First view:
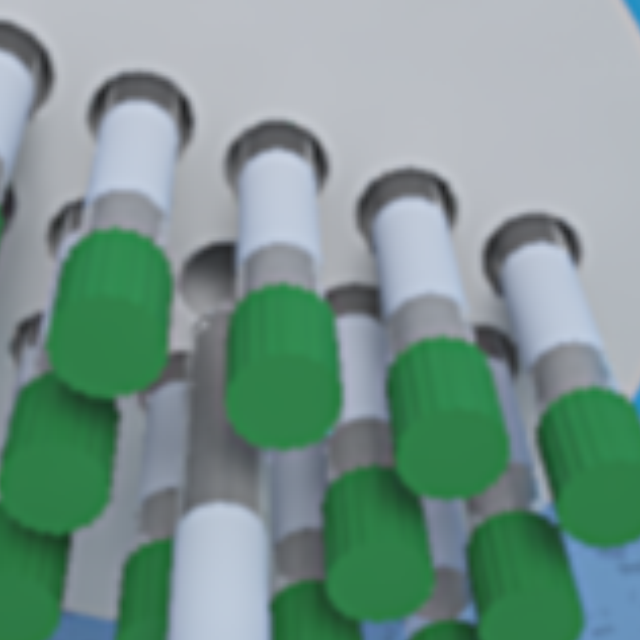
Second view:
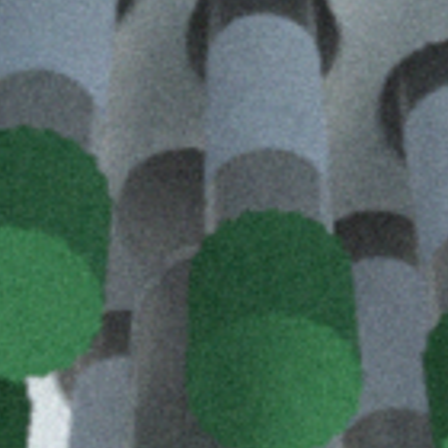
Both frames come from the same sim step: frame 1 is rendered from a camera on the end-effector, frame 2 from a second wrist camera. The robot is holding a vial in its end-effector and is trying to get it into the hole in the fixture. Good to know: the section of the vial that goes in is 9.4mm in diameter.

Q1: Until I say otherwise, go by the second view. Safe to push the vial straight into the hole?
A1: Yes. It's lined up and straight, so slide it straight in.
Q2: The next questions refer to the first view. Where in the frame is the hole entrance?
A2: (227, 286)
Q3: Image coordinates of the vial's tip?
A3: (226, 308)
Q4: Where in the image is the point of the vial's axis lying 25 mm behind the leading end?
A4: (224, 417)
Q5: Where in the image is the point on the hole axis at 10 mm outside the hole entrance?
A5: (226, 325)
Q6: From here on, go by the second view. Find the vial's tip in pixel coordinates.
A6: (189, 257)
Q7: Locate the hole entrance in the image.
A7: (190, 214)
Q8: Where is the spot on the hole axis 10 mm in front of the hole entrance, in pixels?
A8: (189, 271)
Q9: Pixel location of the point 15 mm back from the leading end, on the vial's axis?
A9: (187, 349)
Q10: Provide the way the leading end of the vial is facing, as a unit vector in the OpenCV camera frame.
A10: [-0.01, -0.58, 0.82]
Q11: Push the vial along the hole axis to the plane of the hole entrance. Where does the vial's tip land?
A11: (190, 220)
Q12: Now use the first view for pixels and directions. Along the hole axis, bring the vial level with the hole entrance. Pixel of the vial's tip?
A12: (227, 283)
